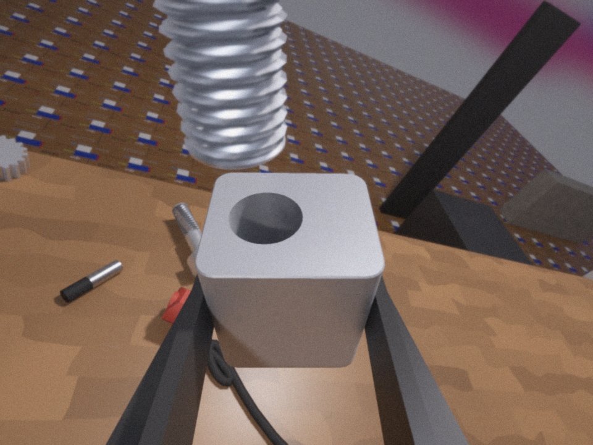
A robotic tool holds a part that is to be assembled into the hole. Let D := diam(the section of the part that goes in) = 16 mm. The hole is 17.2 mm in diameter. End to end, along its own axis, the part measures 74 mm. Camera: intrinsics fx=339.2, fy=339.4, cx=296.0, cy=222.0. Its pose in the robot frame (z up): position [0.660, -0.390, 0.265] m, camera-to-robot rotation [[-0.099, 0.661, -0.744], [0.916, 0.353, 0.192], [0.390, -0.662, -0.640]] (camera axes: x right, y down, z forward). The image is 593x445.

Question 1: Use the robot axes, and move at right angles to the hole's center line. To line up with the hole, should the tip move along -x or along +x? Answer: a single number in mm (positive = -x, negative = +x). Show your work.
Move right ≈ 4.2 mm, along [-0.24, 0.90, 0.37]
Move to the far side ≈ 8.7 mm, along [-0.97, -0.25, -0.03]
x: 4.2 × -0.24 + 8.7 × -0.97 = -9.4 mm
Answer: 9.4

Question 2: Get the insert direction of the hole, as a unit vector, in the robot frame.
[-0.06, 0.37, -0.93]

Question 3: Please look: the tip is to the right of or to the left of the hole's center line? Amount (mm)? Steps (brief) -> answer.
Tip at [237, 143], hole at [265, 216]
Gap along the axis ≈ 25.1 mm
Pushed straight in, it lands at [249, 246]
Its miss has a component of 18.9 px left
Scale that way ≈ 4.54 px/mm
Offset = 18.9 / 4.54 = 4.2 mm
Answer: left, 4.2 mm

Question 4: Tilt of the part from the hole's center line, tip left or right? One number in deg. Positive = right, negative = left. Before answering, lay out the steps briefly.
Tip at [237, 143]
10 mm back along its center line: [230, 79]
If it were straight, that would be at [229, 81]
The difference has a component of 0.4 px right
At about 7.28 px/mm, that's 0.4 / 7.28 = 0.1 mm
Its back end leans asin(0.1 / 10) = 1° that way, so its tip points left
Answer: -1

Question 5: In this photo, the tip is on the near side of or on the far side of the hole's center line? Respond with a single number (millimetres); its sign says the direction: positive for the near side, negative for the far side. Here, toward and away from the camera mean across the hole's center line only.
8.7

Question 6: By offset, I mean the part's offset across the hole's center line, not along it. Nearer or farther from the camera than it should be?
nearer
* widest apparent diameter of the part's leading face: 92 px
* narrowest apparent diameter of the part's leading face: 46 px
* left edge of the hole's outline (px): [228, 219]
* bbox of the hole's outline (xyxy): [228, 192, 302, 244]
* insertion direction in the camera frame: [-0.02, 0.70, 0.71]
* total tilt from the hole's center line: 3 deg
